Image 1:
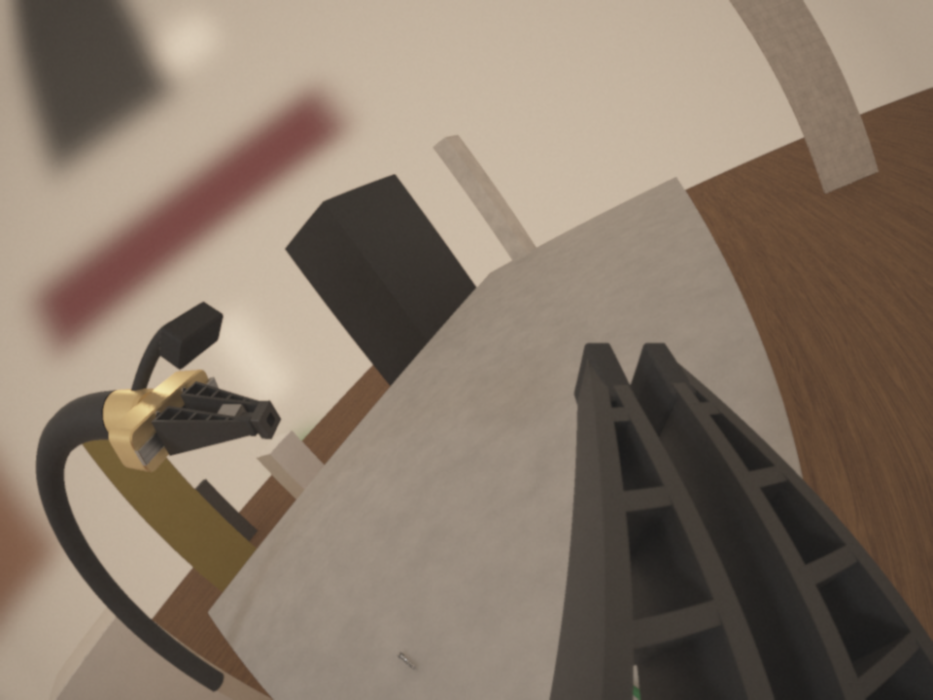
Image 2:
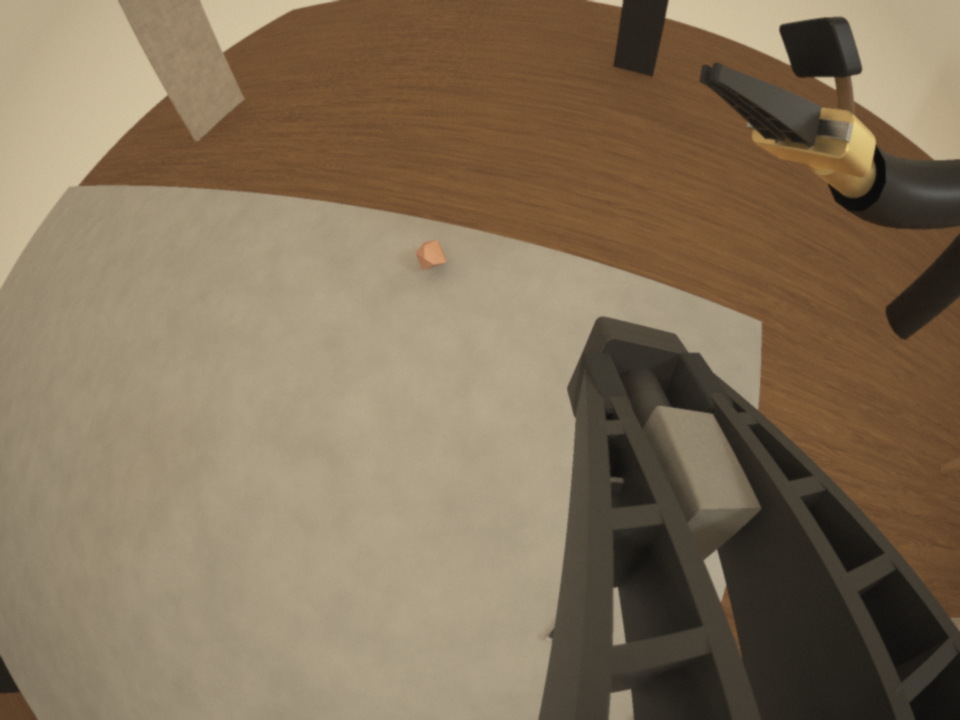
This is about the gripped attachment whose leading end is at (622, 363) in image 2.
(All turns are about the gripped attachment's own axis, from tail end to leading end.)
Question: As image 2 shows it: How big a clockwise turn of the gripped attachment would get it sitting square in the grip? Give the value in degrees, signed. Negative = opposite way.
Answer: -12
